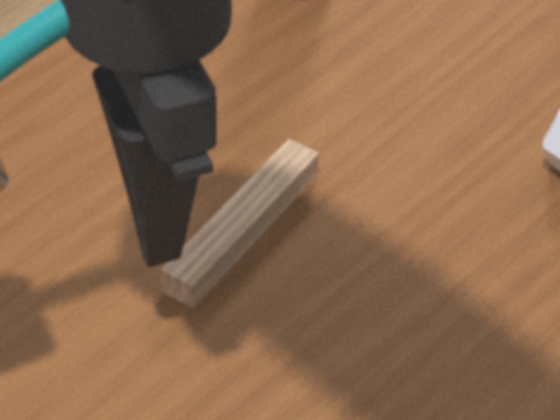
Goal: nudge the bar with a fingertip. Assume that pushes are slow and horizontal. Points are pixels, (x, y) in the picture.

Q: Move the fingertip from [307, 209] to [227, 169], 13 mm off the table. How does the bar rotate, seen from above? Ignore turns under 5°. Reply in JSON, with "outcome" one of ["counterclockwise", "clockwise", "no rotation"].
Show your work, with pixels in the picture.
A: In the picture, it goes mostly left.
The center of mass is at [242, 220]. Projected to the push's height, it's at [243, 214].
The push's line passes above the center of mass.
Pushing left, above the center of mass, turns it counterclockwise.
Answer: {"outcome": "counterclockwise"}
